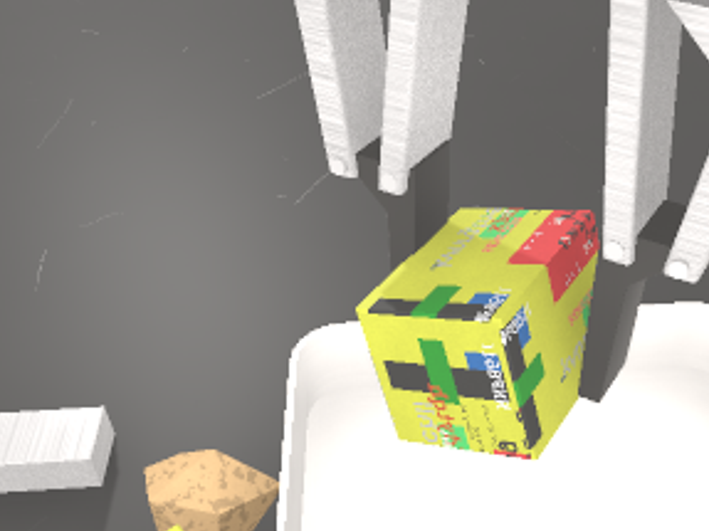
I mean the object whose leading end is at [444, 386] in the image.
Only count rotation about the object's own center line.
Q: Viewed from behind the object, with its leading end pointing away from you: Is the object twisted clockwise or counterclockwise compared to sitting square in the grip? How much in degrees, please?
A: 17° clockwise
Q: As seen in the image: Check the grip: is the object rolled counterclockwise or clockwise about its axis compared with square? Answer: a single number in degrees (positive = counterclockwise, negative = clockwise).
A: 17
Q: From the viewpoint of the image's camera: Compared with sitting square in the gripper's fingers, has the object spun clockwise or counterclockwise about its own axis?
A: counterclockwise
